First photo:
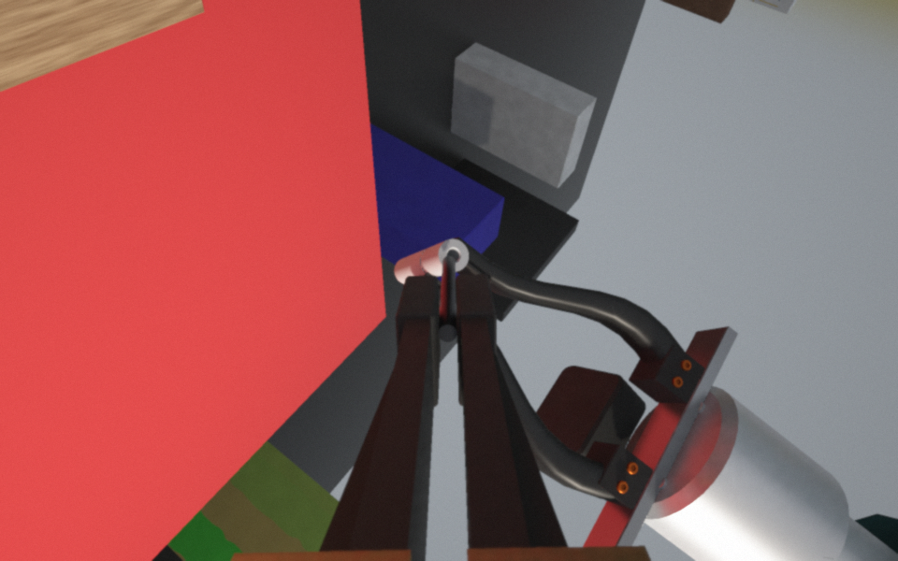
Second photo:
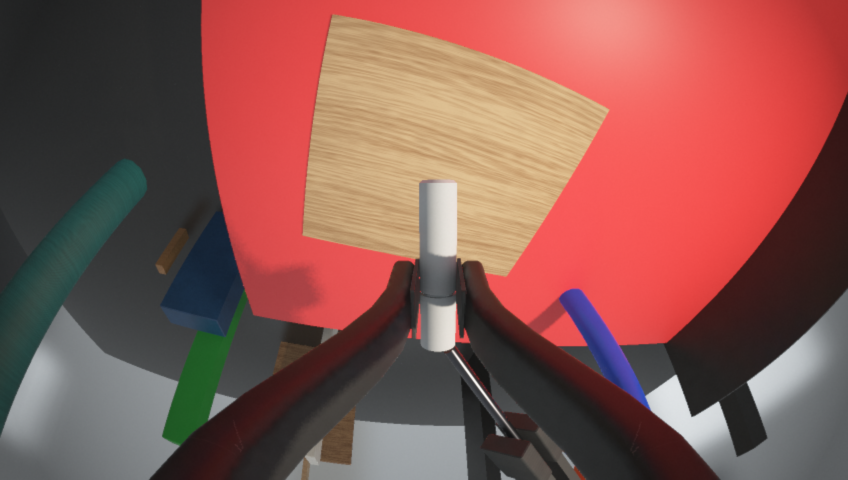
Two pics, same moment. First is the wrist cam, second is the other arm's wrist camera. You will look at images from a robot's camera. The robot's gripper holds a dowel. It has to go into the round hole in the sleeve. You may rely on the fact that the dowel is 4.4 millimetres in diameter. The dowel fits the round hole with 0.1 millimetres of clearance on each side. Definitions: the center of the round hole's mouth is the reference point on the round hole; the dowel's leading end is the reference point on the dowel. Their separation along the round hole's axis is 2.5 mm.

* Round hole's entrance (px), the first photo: (453, 255)
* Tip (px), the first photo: (448, 262)
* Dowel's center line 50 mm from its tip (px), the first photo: (447, 315)
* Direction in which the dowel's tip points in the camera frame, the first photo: [0.00, -0.30, 0.95]
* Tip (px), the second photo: (449, 348)
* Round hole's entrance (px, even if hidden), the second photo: (437, 343)
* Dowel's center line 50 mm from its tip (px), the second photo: (511, 432)
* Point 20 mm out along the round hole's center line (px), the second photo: (437, 391)
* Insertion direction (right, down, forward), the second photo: [-0.01, -0.99, -0.17]
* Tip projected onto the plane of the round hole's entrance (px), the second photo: (449, 342)
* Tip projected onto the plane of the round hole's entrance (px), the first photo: (446, 263)
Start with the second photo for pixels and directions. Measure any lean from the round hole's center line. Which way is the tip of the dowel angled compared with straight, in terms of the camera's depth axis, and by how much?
Toward the camera, 4°
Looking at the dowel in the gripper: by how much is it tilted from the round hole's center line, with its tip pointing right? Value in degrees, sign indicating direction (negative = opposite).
-32
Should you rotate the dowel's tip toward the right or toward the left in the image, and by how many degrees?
Toward the right, 32°
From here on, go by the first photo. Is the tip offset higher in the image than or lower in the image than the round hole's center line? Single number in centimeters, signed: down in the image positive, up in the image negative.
0.17
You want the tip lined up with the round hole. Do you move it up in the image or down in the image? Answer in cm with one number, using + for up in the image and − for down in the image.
0.17
